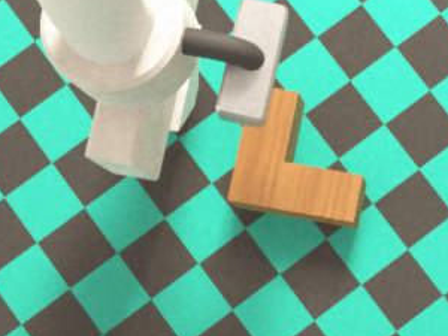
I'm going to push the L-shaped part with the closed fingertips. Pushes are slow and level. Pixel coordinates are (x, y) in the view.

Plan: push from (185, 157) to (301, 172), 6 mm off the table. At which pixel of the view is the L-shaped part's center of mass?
(288, 168)

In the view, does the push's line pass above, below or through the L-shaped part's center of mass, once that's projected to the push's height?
Through it

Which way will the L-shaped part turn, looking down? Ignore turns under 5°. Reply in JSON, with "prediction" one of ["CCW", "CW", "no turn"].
{"prediction": "no turn"}
